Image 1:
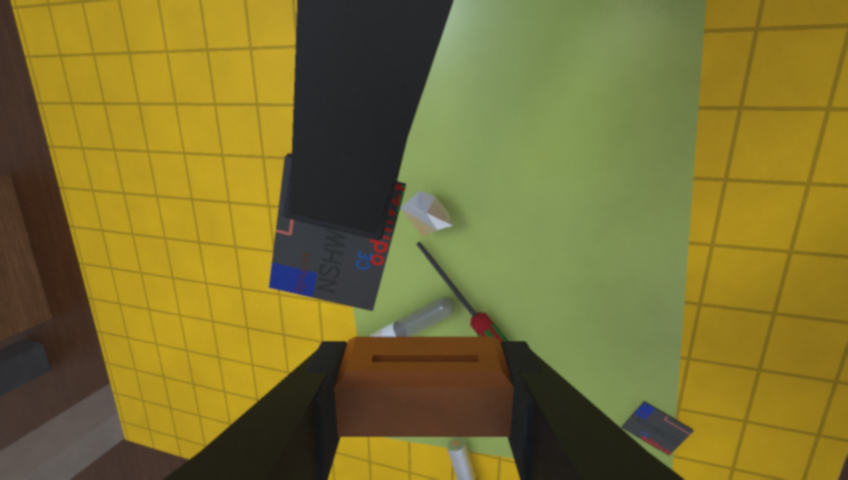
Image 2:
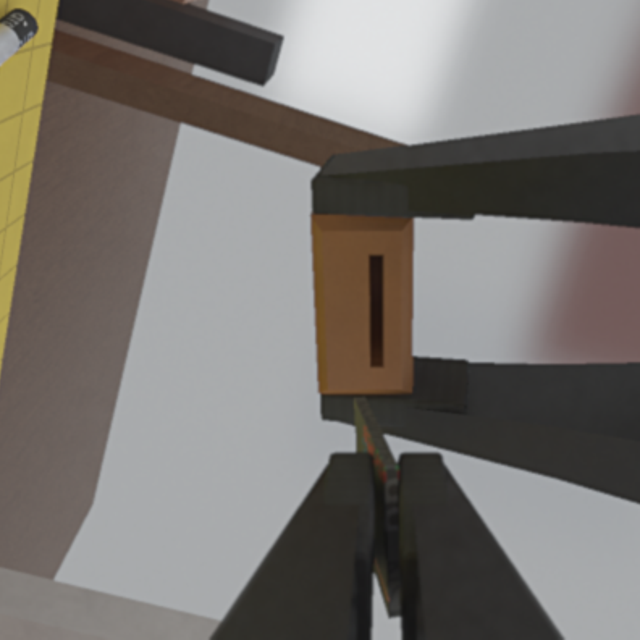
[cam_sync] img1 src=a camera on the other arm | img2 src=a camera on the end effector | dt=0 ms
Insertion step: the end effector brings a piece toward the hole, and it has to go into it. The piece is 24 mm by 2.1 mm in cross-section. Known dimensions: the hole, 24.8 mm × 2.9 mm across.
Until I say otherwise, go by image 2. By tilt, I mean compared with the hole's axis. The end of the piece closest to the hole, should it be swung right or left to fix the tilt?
It should be swung right.
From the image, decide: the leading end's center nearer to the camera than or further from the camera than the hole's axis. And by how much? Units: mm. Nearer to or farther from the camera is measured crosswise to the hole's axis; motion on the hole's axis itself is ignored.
further, 23.7 mm
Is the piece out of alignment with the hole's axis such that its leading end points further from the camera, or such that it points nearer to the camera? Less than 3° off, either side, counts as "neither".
further
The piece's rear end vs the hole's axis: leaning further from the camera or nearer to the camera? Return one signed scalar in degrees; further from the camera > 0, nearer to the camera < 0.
-16
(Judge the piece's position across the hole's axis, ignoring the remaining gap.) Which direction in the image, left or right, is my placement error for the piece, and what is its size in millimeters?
Left, 2.0 mm
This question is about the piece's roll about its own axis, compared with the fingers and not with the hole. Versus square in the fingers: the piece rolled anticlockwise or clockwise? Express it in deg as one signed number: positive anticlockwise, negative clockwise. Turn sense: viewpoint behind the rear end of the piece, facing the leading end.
1
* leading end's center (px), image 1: [322, 297]
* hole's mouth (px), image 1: [425, 358]
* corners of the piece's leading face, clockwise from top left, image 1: [271, 283], [373, 306], [372, 311], [268, 288]
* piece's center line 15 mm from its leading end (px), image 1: [332, 242]
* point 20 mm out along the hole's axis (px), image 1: [425, 279]
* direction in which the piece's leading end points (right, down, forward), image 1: [-0.26, 0.85, 0.47]
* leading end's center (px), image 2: [361, 458]
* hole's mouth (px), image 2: [376, 312]
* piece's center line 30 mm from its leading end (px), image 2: [390, 536]
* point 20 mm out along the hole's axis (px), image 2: [375, 365]
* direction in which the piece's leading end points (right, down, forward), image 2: [-0.17, -0.12, 0.98]
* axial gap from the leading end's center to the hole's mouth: 14.3 mm
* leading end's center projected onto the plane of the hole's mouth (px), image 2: [363, 414]
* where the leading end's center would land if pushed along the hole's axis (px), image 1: [326, 351]
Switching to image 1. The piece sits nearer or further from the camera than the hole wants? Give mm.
Further, 5.8 mm.
